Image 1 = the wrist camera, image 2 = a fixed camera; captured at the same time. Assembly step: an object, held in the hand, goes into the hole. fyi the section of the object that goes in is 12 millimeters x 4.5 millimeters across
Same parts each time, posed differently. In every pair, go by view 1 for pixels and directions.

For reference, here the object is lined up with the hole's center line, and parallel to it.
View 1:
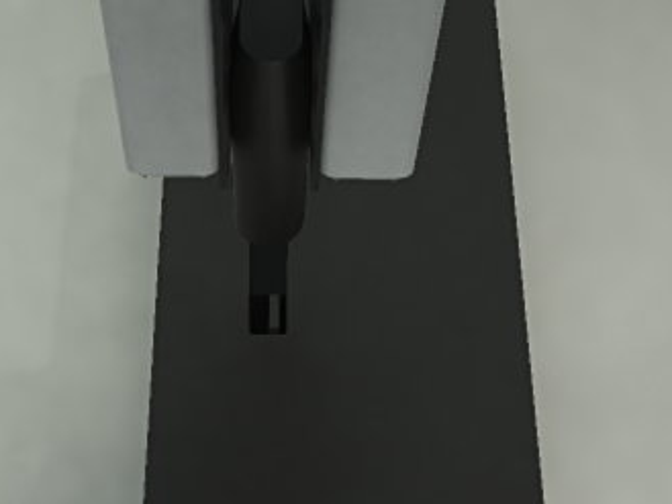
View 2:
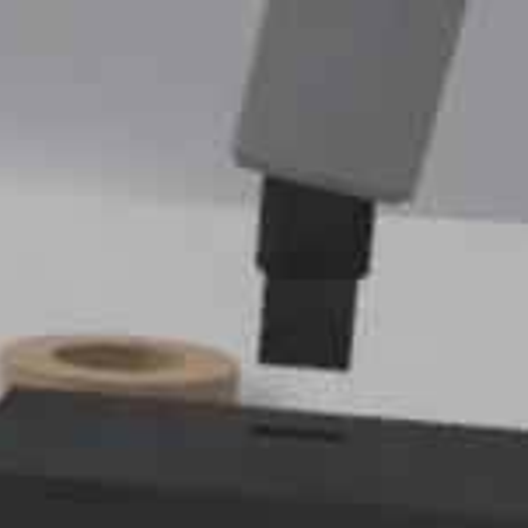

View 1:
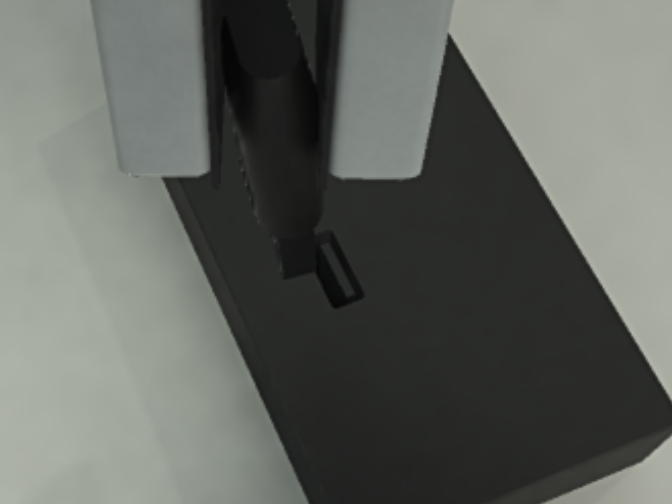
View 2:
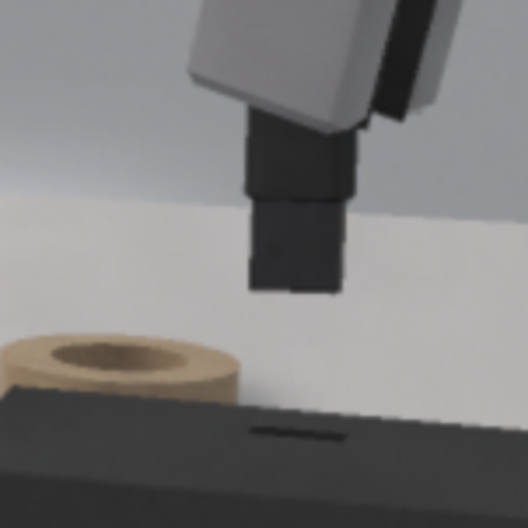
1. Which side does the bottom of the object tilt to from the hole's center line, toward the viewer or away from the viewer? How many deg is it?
5 degrees away
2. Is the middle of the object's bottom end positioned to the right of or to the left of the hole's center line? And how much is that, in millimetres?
6 mm left
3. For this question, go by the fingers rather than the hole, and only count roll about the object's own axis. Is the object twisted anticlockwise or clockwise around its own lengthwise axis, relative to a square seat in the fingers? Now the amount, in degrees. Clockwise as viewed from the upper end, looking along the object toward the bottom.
15 degrees anticlockwise
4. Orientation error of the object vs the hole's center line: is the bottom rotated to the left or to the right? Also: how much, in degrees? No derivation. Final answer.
3 degrees right
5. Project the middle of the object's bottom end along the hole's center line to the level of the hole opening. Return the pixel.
[288, 302]

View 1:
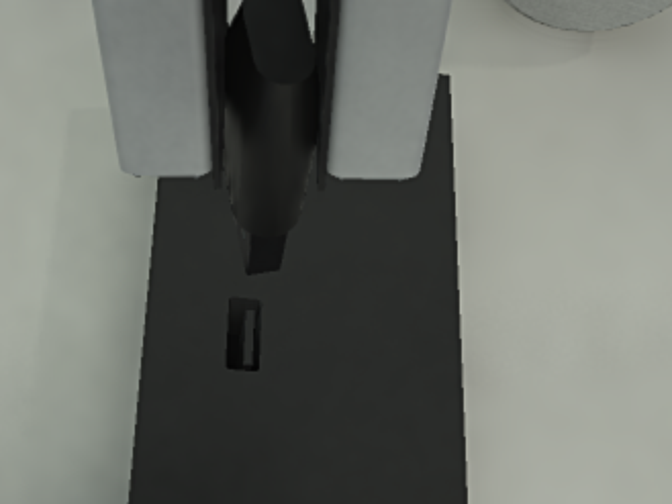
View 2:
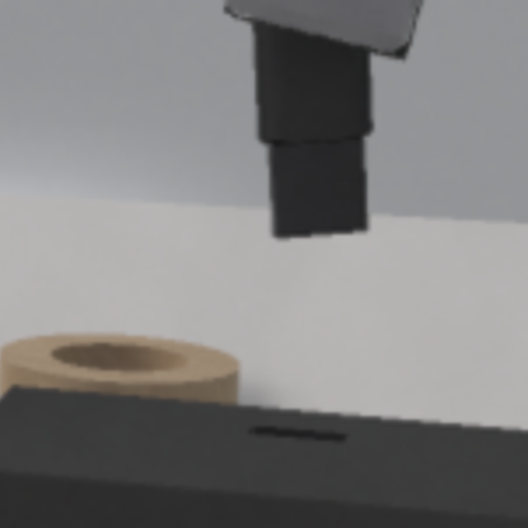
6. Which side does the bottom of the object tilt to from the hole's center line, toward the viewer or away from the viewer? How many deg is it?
8 degrees away
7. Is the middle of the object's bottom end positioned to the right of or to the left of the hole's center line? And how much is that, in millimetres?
2 mm left
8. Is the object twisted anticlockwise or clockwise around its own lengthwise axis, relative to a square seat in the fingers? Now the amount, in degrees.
12 degrees anticlockwise
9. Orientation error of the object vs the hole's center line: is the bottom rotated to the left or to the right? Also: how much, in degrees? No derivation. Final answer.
2 degrees right
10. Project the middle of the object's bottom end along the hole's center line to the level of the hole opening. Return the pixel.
[233, 329]

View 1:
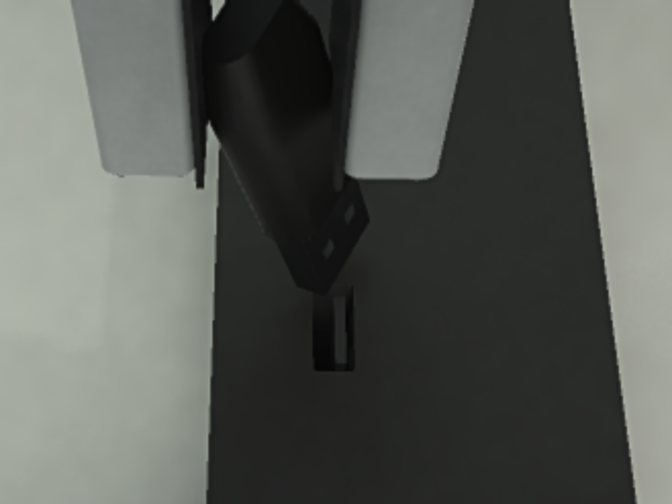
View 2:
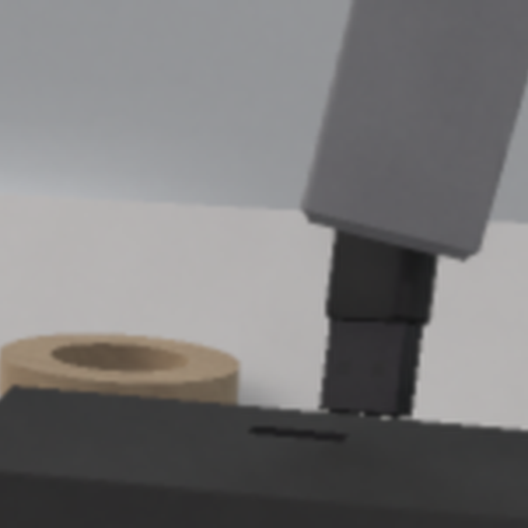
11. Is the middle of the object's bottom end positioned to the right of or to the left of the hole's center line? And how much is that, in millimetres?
1 mm left
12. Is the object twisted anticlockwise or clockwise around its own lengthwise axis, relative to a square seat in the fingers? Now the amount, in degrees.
30 degrees clockwise
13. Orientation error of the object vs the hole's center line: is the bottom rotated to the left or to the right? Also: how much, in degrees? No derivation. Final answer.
16 degrees right
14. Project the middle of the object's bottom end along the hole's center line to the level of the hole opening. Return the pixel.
[332, 268]

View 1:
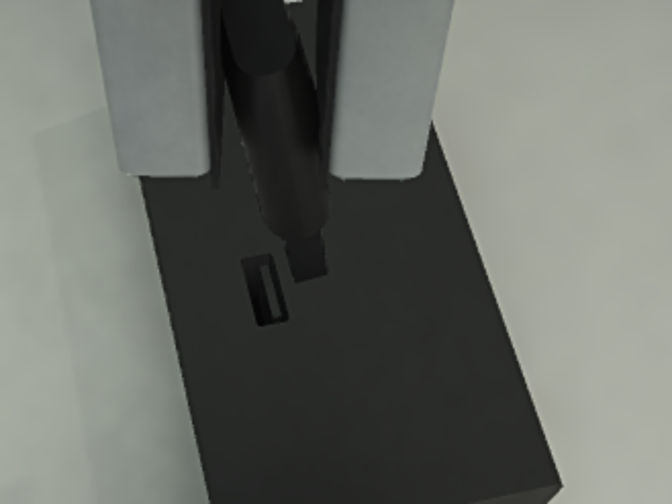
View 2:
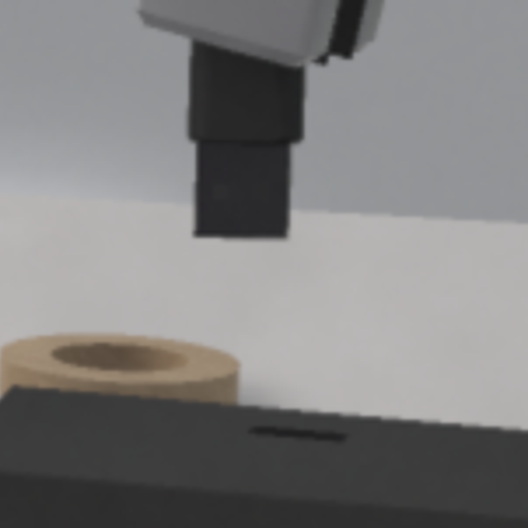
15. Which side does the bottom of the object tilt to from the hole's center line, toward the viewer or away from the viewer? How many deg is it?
5 degrees away
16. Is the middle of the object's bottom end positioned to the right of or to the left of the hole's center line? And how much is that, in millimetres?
5 mm right
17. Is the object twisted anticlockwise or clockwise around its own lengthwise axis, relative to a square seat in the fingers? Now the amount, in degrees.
14 degrees anticlockwise
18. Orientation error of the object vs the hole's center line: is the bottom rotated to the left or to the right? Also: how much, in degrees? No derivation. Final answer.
8 degrees right
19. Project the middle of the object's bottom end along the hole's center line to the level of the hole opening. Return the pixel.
[293, 337]
